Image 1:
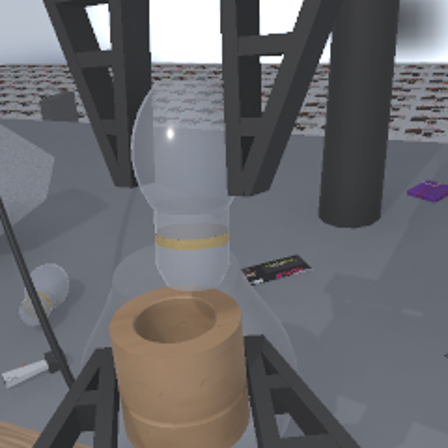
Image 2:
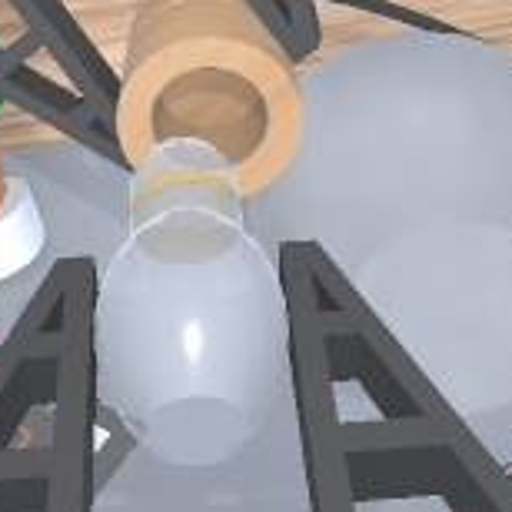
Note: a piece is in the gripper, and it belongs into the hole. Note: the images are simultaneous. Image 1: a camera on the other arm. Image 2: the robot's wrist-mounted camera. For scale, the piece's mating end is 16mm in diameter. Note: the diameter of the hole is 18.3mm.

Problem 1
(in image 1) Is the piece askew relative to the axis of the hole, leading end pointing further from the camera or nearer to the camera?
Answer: nearer

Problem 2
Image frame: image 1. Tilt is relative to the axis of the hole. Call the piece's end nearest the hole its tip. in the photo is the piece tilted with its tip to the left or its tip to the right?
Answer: left

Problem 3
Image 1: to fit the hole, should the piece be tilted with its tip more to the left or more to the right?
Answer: right

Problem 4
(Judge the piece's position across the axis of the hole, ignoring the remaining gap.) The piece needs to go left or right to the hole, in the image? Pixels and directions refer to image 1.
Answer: Left
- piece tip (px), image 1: (193, 282)
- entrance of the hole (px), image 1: (175, 317)
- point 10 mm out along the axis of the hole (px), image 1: (170, 277)
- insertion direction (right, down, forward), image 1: [0.11, 0.96, 0.27]
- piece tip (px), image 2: (183, 167)
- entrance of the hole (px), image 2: (209, 122)
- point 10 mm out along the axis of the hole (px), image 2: (210, 156)
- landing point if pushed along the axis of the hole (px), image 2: (184, 139)
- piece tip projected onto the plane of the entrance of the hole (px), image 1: (197, 315)

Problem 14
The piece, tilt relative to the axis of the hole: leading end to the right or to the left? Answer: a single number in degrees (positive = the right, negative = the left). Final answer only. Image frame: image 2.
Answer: -3

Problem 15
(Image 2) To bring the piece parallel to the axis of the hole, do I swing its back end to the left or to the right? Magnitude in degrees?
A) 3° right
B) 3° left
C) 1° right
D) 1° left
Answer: B
